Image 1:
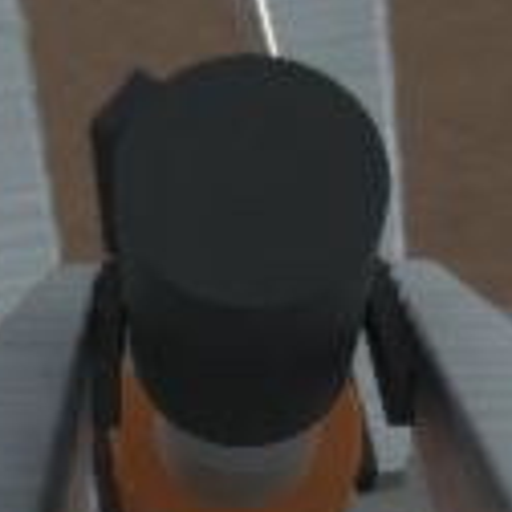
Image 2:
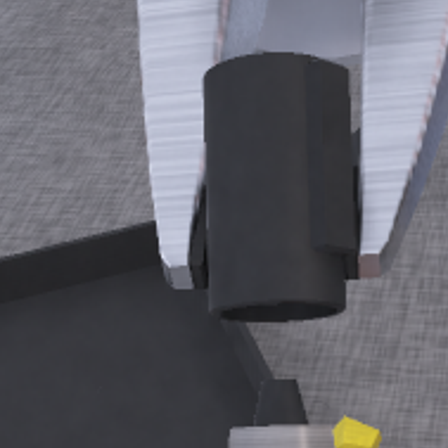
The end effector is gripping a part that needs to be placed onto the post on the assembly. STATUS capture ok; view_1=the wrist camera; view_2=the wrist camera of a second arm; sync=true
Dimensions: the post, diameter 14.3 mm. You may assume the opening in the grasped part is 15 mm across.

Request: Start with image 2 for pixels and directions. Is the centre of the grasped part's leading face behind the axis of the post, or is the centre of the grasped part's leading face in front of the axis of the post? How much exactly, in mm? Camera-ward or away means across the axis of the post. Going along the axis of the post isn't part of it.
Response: 0.0 mm

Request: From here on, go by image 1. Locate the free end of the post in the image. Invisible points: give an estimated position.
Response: (239, 373)

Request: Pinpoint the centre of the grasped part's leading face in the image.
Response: (241, 338)

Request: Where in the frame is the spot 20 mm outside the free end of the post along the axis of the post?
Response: (244, 283)

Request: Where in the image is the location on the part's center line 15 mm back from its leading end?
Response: (246, 265)

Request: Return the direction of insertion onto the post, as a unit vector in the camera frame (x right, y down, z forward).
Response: [0.06, 0.47, 0.88]

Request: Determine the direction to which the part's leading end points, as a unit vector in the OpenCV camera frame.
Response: [0.06, 0.47, 0.88]

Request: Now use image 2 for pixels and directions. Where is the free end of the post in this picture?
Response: (279, 380)

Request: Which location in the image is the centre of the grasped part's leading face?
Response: (277, 313)

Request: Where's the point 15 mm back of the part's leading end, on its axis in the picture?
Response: (274, 194)

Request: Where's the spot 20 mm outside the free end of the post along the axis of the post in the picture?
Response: (274, 222)

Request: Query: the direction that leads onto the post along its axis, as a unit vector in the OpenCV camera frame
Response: [0.03, 1.00, -0.05]

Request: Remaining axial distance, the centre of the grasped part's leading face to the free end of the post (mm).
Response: 8.5 mm

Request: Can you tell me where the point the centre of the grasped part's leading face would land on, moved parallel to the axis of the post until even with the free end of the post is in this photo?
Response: (279, 380)

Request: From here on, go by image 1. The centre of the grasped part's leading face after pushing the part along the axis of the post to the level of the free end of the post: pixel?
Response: (239, 373)

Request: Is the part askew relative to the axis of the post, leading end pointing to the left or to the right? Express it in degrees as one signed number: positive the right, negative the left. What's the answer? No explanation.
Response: 0
